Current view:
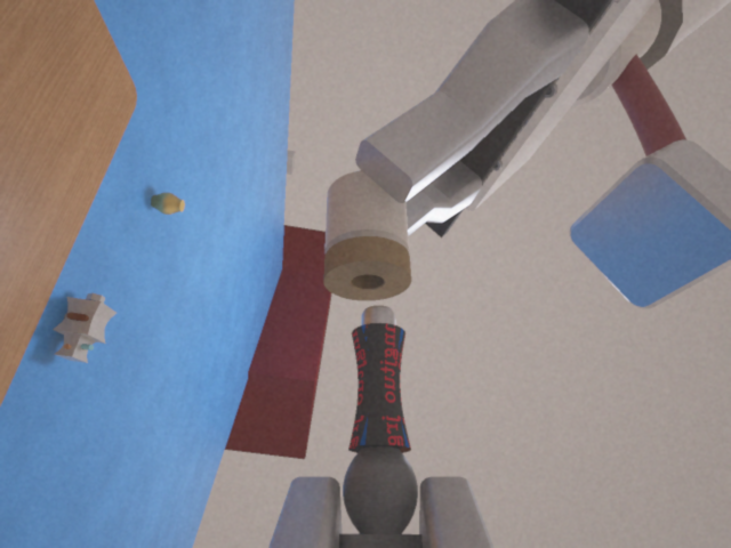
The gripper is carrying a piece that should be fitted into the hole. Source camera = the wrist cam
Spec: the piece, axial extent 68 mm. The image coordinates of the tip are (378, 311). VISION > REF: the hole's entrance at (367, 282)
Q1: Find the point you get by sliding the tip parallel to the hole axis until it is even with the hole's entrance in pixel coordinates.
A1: (377, 279)

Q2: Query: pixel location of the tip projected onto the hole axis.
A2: (368, 314)

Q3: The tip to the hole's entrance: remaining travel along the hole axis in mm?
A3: 8.6 mm

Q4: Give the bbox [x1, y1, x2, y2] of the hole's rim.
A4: [351, 275, 383, 289]

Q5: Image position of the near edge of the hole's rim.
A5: (367, 275)

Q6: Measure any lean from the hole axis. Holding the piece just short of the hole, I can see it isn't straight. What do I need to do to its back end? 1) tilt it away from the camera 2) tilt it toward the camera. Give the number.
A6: 1

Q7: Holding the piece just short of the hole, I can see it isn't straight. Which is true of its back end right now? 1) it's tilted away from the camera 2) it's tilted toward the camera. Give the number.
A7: 2

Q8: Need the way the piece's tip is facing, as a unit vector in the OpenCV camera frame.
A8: [0.01, -0.85, 0.52]

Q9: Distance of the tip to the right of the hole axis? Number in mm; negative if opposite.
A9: 2.4

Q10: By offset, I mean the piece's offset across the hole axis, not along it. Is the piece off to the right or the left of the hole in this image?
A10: The right

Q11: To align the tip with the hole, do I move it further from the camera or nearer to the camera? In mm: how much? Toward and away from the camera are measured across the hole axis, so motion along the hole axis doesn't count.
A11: 1.7 mm further

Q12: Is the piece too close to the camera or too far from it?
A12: Too close
